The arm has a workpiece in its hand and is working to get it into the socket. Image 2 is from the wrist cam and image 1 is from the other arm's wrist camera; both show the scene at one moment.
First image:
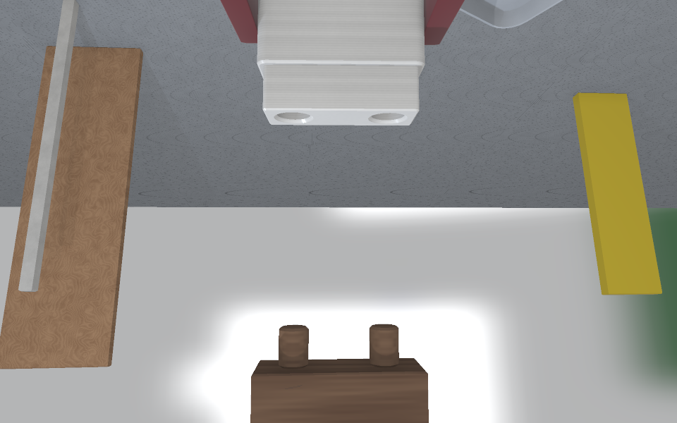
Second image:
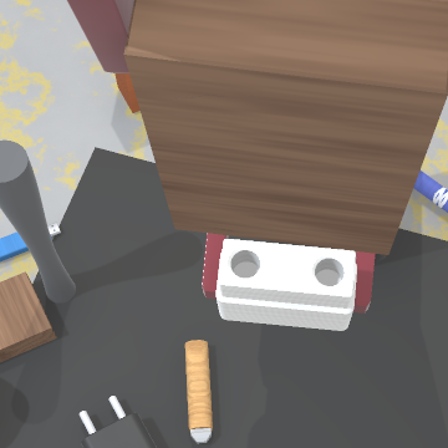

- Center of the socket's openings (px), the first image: x=340, y=118
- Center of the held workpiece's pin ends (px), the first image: x=339, y=326
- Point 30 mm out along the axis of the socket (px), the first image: x=340, y=239
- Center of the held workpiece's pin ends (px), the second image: x=285, y=226
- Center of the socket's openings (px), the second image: x=287, y=267
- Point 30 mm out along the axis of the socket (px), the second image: x=289, y=223
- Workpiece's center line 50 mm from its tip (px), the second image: x=290, y=98
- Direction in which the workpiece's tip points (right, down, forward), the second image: [-0.03, 0.24, 0.97]
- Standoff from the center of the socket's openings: 52.3 mm
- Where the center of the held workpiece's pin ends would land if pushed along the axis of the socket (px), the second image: x=283, y=302
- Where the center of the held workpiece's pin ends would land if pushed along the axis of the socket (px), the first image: x=339, y=128
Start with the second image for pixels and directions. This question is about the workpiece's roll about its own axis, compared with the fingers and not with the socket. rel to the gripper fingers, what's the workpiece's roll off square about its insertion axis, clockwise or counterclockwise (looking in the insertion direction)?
clockwise
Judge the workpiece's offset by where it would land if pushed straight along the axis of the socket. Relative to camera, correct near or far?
Far
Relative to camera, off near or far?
Near
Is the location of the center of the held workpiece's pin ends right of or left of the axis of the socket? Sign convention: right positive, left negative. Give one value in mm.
-0.9
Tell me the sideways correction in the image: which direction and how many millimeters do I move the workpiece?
Right, 0.9 mm
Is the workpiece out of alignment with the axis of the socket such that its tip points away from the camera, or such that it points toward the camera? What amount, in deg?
0°
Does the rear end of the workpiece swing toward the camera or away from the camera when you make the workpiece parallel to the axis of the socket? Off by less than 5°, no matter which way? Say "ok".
ok
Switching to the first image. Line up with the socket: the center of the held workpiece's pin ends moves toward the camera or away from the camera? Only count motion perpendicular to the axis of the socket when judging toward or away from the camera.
Toward
